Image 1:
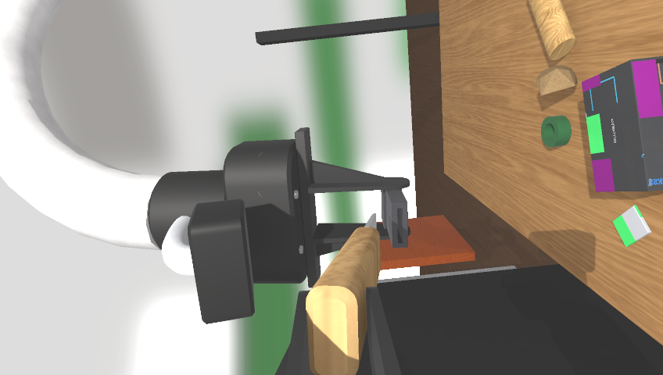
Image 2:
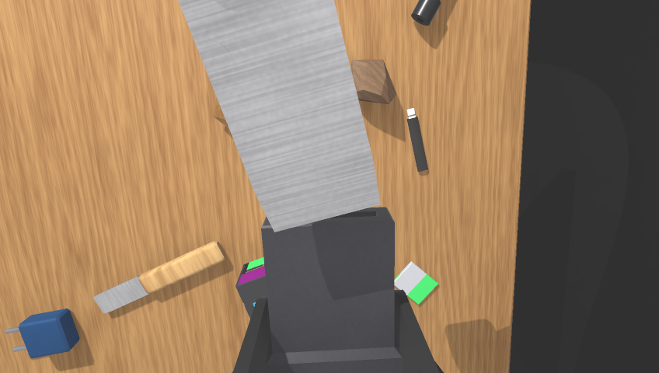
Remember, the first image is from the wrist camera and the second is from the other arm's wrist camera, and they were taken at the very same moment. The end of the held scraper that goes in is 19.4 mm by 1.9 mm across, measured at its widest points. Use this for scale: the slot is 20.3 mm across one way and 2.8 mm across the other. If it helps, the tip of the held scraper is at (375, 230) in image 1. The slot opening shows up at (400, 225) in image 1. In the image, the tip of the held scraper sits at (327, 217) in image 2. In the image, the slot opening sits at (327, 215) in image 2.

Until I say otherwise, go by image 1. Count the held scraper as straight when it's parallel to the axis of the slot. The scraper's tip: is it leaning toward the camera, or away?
away

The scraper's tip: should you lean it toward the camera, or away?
toward

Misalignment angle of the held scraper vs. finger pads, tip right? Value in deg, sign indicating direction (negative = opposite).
11

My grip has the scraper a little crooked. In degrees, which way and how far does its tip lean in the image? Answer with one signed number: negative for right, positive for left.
-5°

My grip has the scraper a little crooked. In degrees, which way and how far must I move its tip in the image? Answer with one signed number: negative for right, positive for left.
5°

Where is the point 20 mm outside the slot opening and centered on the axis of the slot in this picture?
(406, 241)

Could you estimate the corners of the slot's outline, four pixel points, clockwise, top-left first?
(397, 208), (402, 208), (403, 243), (397, 243)

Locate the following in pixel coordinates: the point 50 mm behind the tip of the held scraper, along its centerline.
(366, 252)

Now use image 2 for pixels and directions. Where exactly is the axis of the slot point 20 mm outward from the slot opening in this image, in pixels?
(323, 117)

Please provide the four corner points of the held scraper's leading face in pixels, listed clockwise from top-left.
(275, 229), (379, 201), (380, 204), (274, 232)

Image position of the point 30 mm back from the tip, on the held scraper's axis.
(267, 31)

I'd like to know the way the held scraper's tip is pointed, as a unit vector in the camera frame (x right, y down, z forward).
[0.26, 0.88, 0.39]

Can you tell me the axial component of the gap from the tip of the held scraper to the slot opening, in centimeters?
0.47 cm

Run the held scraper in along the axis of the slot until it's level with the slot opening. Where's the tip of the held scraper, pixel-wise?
(328, 243)

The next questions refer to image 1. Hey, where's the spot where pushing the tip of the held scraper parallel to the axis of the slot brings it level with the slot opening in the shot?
(374, 226)
